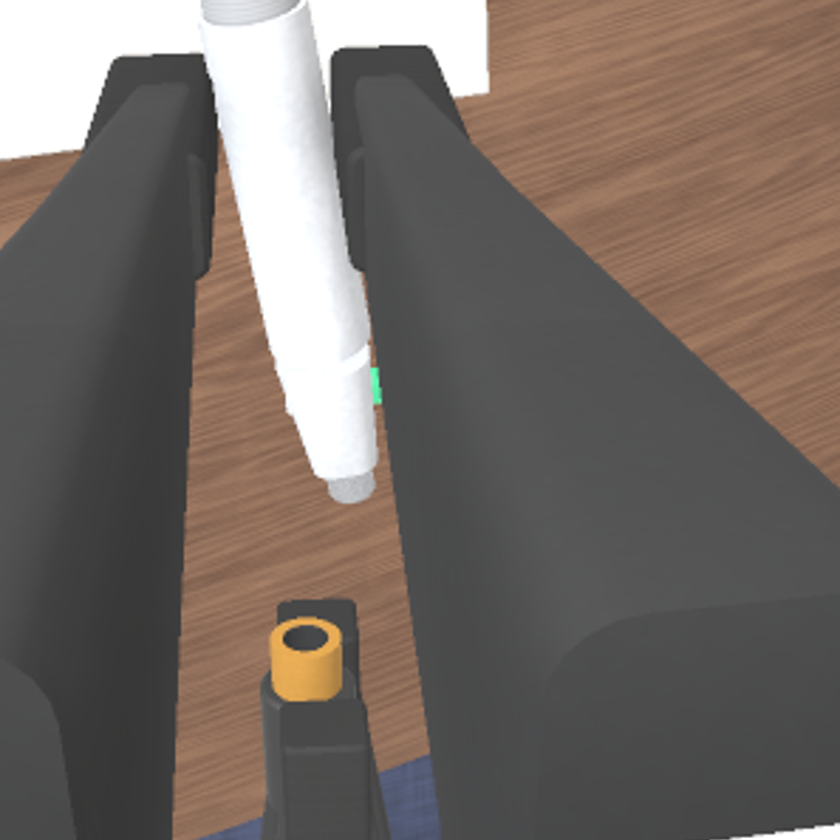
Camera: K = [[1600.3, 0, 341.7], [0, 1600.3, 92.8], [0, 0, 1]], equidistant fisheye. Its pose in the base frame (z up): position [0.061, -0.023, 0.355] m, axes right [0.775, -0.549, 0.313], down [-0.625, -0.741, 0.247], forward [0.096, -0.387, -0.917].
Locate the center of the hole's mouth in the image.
[305, 638]
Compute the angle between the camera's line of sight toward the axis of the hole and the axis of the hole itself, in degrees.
54
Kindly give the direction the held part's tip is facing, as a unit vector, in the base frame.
[-0.39, -0.91, -0.10]
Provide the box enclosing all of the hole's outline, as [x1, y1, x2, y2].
[283, 625, 327, 650]
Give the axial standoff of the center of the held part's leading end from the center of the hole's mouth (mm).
27
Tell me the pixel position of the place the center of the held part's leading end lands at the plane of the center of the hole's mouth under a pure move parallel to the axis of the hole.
[358, 708]
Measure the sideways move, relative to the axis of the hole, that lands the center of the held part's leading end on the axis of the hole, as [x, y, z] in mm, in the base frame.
[-1.1, 0.9, -14.3]
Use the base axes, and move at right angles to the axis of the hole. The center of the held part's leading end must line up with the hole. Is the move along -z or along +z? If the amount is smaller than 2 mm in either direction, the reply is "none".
-z
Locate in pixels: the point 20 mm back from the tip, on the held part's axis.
[316, 321]
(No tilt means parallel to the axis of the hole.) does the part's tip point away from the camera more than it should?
yes
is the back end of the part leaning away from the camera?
no
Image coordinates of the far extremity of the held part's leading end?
[351, 475]
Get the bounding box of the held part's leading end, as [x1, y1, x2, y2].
[329, 475, 375, 504]
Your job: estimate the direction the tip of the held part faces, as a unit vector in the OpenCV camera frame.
[0.17, 0.90, 0.41]
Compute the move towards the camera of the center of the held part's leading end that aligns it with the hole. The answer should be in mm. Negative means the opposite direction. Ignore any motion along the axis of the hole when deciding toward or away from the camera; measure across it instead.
-13
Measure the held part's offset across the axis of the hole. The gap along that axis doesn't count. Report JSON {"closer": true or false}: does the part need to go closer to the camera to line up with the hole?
{"closer": false}
